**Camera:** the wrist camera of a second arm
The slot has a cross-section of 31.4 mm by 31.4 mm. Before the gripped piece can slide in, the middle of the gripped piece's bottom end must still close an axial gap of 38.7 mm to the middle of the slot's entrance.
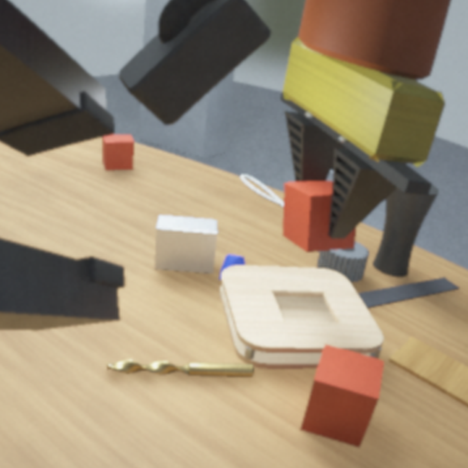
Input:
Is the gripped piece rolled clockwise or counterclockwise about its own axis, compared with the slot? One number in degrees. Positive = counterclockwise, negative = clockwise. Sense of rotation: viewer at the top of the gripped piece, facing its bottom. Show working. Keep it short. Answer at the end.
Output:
Across its bottom, its midline runs from [294, 243] to [340, 239]
Matched to the slot, that would run from [292, 242] to [342, 241]
So it's rolled about 11° counterclockwise
Answer: 11

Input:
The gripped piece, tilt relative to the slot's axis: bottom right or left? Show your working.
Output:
Bottom at [317, 241]
20 mm back along its center line: [320, 204]
If it were straight, that would be at [324, 206]
The difference has a component of 4.7 px left
At about 1.96 px/mm, that's 4.7 / 1.96 = 2.4 mm
Its top leans asin(2.4 / 20) = 7° that way, so its bottom points right
Answer: right

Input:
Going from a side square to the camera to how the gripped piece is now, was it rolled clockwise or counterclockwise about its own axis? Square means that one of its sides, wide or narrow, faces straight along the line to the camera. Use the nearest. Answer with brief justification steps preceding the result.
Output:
Across its bottom, its midline runs from [294, 243] to [340, 239]
Square to the camera, that would run from [291, 239] to [344, 244]
So it's rolled about 31° counterclockwise
Answer: counterclockwise

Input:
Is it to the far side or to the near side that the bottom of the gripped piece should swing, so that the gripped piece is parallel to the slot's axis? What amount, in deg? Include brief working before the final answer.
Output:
If it were straight, the gripped piece would be seen about 67° from end-on
It's seen about 72° from end-on
Its top leans 72 - 67 = 5° to the far side, so its bottom points to the near side
Answer: far side, 5°

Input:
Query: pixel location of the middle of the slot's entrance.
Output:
[305, 305]

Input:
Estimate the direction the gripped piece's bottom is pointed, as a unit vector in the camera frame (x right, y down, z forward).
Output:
[0.03, 0.85, 0.52]

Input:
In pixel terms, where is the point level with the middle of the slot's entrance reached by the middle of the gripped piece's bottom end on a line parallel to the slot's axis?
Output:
[304, 304]

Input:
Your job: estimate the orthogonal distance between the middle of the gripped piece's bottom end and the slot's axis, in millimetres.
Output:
2.0 mm
